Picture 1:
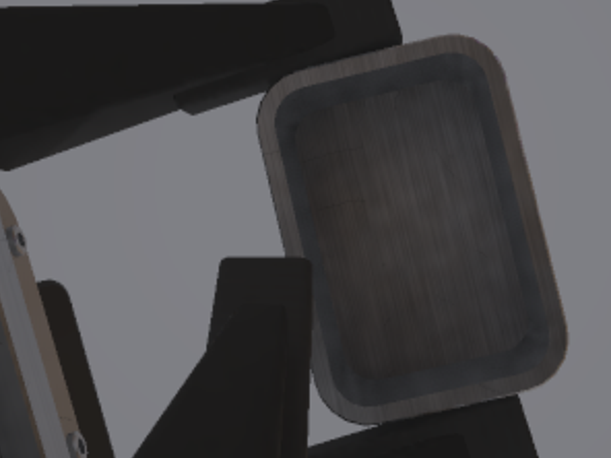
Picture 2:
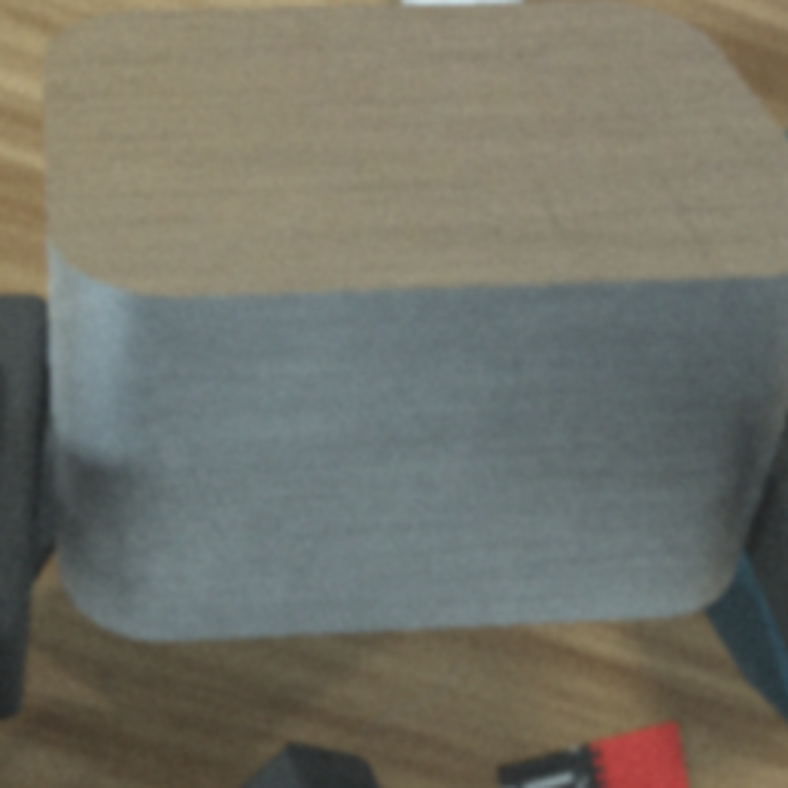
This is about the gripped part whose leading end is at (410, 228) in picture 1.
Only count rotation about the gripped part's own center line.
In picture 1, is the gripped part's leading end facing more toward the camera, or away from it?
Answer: toward
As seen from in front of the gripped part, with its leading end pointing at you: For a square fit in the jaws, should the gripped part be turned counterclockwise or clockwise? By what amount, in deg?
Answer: counterclockwise, 4°
